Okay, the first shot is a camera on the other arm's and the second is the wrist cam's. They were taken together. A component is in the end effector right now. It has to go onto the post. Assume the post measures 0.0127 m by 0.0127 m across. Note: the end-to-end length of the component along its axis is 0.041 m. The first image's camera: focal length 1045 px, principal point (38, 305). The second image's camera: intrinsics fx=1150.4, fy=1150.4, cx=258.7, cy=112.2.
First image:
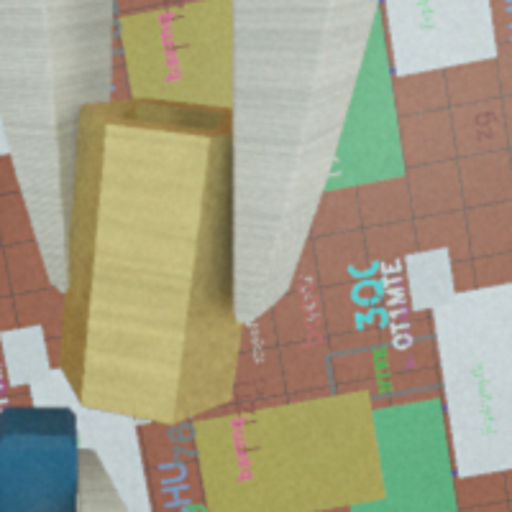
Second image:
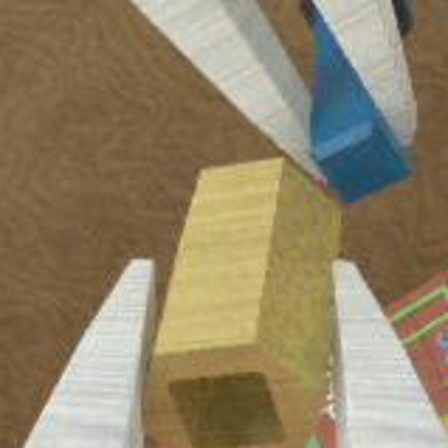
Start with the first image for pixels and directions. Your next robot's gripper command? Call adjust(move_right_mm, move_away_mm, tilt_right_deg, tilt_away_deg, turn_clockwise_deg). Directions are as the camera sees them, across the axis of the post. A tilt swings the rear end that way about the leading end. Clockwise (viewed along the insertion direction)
adjust(-16.1, 3.0, -3, -1, -17)
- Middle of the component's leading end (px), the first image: (143, 384)
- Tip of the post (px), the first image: (37, 420)
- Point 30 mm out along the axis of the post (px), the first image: (38, 239)
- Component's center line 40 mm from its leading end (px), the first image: (173, 122)
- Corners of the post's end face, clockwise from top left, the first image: (4, 404), (69, 405), (71, 436), (2, 436)
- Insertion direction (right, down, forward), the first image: [-0.01, 0.93, 0.37]
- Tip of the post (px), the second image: (359, 168)
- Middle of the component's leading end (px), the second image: (261, 220)
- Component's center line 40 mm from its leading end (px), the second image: (228, 407)
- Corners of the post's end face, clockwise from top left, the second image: (315, 158), (372, 131), (403, 179), (347, 204)
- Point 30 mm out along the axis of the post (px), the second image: (362, 285)
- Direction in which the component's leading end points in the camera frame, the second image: [0.11, -0.53, 0.84]
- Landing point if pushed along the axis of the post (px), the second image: (264, 191)
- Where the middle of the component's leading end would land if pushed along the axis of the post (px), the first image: (140, 433)
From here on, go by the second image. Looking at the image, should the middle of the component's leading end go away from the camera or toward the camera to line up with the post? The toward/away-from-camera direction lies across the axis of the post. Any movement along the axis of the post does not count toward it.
Toward
